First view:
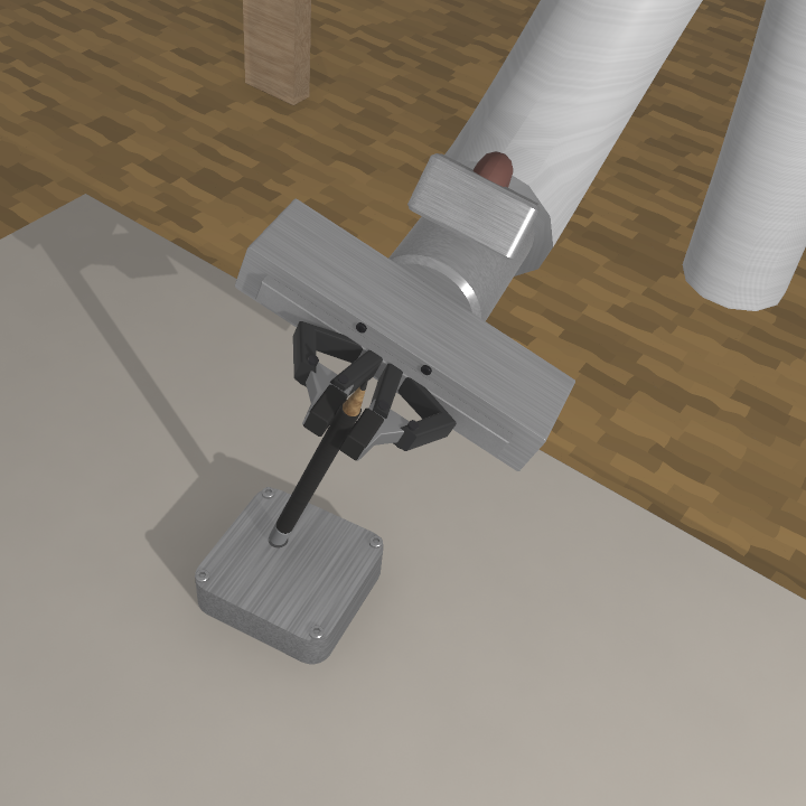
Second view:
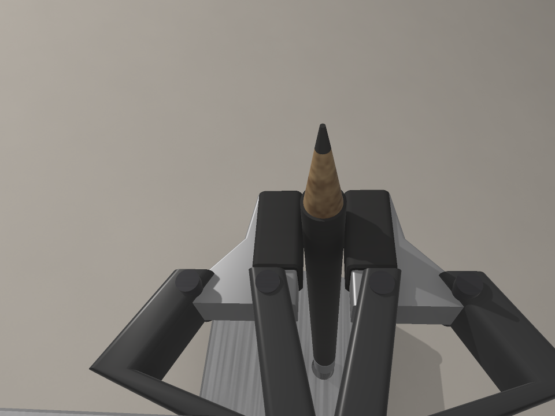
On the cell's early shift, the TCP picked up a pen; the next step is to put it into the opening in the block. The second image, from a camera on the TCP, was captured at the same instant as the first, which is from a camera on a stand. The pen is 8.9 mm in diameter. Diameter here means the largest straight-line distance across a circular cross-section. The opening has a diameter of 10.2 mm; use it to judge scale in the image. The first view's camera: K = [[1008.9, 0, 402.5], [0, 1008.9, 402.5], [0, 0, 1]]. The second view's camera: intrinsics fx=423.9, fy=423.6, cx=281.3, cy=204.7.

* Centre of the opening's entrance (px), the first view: [278, 539]
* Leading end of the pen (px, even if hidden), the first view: [277, 538]
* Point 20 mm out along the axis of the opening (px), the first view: [278, 515]
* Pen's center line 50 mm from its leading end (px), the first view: [303, 491]
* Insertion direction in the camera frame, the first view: [-0.08, 0.70, 0.71]
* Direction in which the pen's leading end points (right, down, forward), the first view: [-0.34, 0.54, 0.77]
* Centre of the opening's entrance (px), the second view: [322, 367]
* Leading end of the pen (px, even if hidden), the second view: [324, 363]
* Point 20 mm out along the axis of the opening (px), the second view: [338, 357]
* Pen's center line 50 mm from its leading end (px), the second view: [324, 325]
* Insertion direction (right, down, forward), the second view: [-0.22, 0.51, 0.83]
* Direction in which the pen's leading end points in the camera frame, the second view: [0.08, 0.56, 0.82]
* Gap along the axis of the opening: 2.5 mm
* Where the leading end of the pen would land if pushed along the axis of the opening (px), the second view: [322, 364]
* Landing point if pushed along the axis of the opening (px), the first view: [277, 541]
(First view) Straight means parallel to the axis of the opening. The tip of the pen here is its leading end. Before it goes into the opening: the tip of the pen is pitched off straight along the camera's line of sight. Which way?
Away from the lens
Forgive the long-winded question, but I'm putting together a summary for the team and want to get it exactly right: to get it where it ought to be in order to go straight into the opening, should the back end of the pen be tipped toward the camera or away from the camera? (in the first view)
Away
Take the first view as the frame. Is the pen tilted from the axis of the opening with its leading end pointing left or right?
Left
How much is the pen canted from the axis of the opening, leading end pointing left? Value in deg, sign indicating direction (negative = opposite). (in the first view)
14
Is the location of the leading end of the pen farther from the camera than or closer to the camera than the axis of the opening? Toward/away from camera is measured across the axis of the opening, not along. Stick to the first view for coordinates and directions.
Closer
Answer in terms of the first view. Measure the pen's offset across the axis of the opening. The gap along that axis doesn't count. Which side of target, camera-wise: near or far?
Near.
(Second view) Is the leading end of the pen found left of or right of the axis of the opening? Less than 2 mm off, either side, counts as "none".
none
